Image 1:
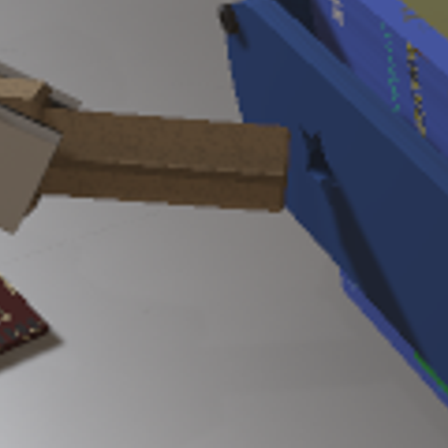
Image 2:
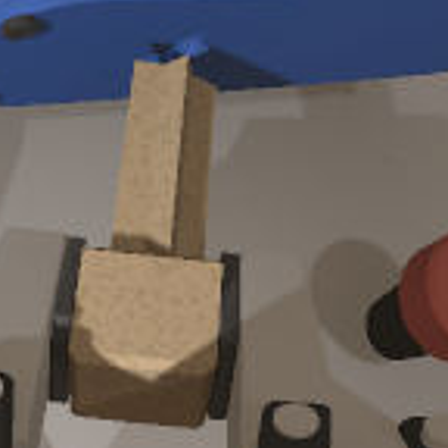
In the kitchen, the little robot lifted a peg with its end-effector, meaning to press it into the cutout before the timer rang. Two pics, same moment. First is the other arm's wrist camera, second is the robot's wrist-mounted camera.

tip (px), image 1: (287, 167)
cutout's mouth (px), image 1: (318, 163)
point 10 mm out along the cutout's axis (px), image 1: (252, 186)
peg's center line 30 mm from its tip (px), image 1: (68, 150)
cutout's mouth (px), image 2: (174, 52)
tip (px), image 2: (170, 78)
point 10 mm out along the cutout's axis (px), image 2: (191, 118)
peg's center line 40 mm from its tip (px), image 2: (144, 332)
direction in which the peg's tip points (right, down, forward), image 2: [0.04, -0.68, 0.73]
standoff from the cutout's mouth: 4.0 mm
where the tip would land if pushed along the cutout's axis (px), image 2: (164, 53)
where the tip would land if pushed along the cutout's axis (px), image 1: (313, 158)

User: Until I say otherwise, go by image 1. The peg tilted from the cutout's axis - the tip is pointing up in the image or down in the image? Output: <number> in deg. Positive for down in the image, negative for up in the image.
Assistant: 23.8

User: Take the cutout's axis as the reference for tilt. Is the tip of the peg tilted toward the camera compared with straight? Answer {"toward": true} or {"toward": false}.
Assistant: {"toward": true}

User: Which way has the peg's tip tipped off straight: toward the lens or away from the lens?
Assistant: Toward the lens, by 14.7°.

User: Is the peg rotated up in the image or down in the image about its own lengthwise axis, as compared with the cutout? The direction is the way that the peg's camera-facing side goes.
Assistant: up

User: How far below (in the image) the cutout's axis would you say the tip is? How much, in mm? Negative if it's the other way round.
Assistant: -0.8

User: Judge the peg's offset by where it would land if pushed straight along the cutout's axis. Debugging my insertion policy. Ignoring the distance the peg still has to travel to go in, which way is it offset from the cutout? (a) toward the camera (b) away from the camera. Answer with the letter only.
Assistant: b

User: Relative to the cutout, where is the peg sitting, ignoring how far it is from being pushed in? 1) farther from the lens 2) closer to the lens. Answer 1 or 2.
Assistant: 1
